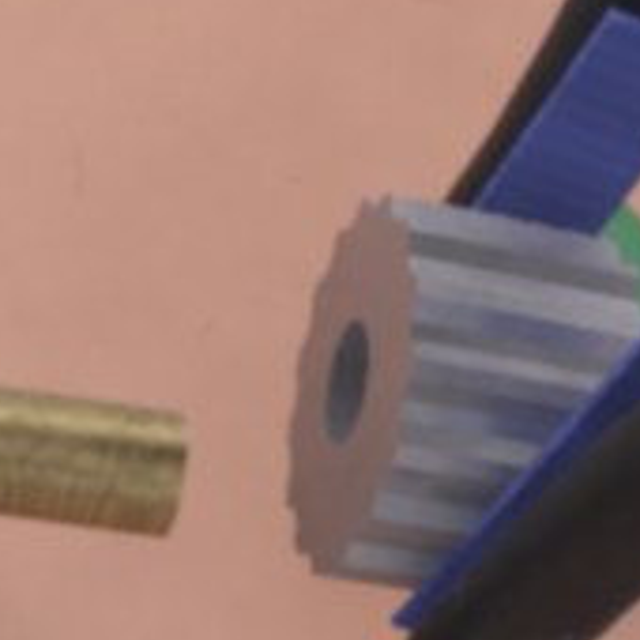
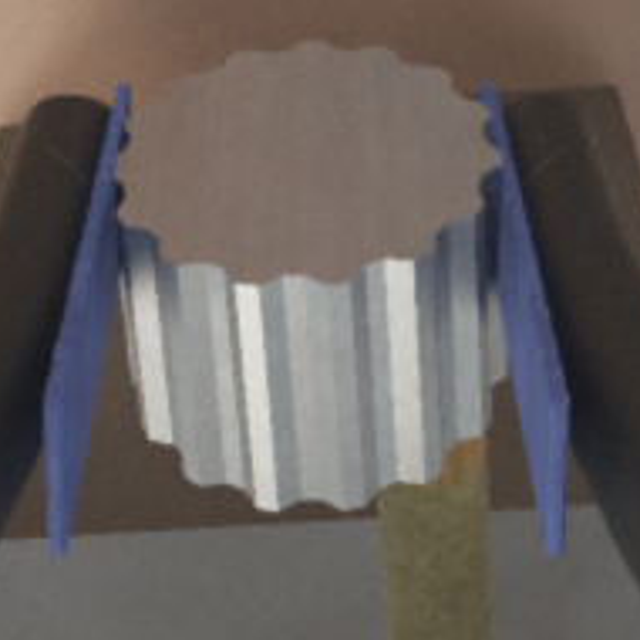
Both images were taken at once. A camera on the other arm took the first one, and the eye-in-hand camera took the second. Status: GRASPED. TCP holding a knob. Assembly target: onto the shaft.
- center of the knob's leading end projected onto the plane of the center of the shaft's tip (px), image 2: (330, 485)
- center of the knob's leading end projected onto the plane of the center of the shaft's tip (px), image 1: (181, 357)
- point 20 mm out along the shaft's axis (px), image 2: (416, 231)
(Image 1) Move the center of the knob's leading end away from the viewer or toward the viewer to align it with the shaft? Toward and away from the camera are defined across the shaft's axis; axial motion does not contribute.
toward
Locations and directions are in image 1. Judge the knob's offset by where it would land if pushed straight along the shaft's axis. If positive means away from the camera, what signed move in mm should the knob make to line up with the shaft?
-2.2 mm
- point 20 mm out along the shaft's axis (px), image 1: (439, 515)
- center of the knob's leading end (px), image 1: (346, 383)
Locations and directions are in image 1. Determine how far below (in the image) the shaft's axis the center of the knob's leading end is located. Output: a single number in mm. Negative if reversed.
-8.2
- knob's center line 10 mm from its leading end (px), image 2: (310, 242)
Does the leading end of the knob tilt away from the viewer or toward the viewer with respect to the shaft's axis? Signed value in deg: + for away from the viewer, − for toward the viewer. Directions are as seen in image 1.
-1
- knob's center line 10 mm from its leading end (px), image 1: (474, 406)
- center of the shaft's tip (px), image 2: (429, 442)
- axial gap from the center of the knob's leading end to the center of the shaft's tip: 12.3 mm
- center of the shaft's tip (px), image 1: (171, 475)
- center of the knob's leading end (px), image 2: (319, 356)
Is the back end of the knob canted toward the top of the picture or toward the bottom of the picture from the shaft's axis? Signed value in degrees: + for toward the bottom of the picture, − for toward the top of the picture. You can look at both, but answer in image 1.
1
